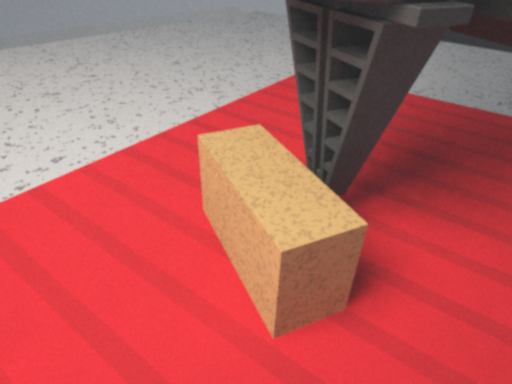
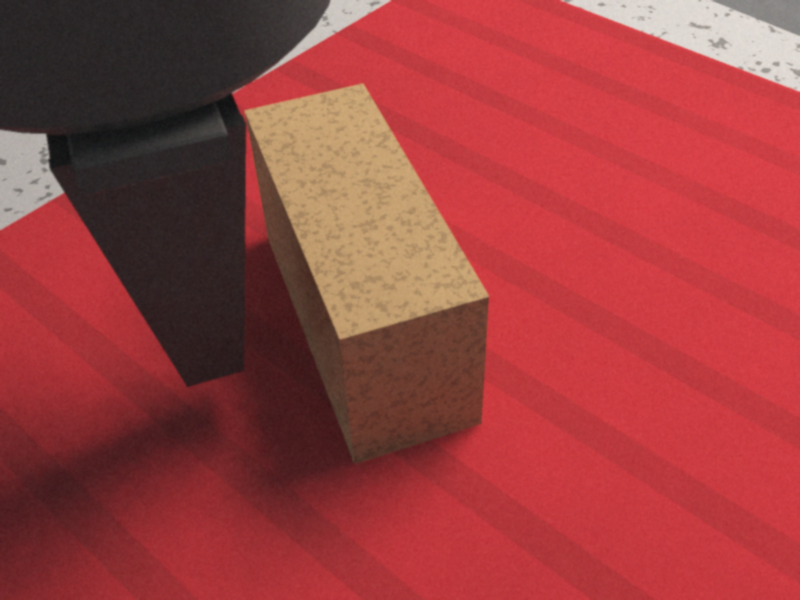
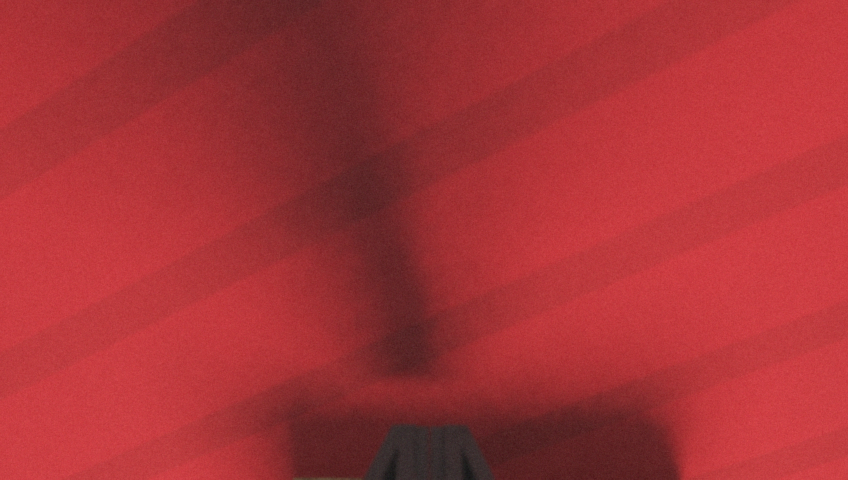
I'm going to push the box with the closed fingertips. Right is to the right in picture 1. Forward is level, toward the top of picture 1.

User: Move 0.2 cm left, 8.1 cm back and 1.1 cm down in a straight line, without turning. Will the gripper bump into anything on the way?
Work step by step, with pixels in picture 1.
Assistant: Path of the gripper's tip: [326, 190] to [351, 329]
Height above the table: 1.8 cm to 0.7 cm
After 4.0 cm, a finger hits the box at [308, 169].
Answer: Yes
